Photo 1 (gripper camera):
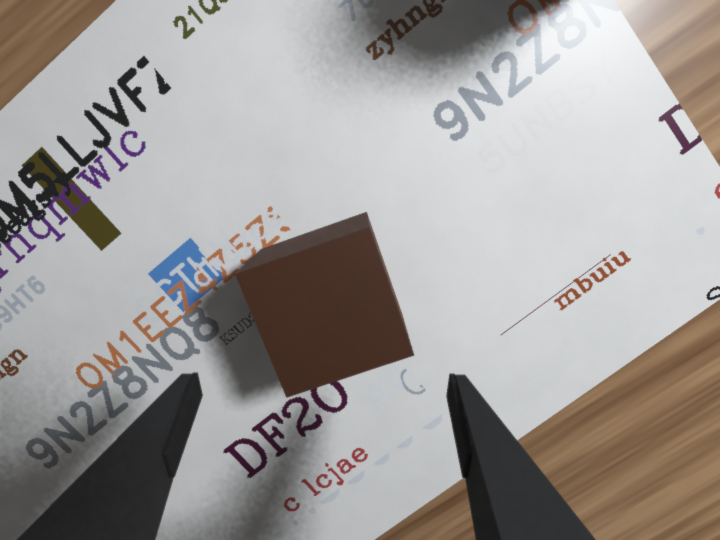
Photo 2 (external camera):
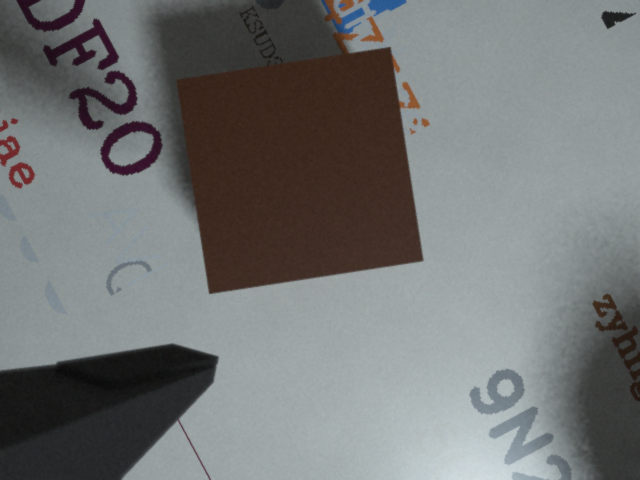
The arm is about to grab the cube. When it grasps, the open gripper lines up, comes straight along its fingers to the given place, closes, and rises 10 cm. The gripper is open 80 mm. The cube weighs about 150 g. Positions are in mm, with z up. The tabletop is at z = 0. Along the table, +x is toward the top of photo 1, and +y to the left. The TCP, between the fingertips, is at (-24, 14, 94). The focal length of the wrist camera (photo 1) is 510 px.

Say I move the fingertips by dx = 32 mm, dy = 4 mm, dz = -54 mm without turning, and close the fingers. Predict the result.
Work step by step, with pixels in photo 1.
Open fingertips: (226, 255) and (418, 256)
Their height above the table: 40 mm
Way in: clear.
The fingers overlap it by 18 mm from their tips.
Width at the pads: 60 mm
Once gripped, the pads press on it about 10° from head-on.
Weight: about 150 g
Center of mass: (329, 296)
The pads can hold that.
Answer: It's held firmly, and lifts cleanly.
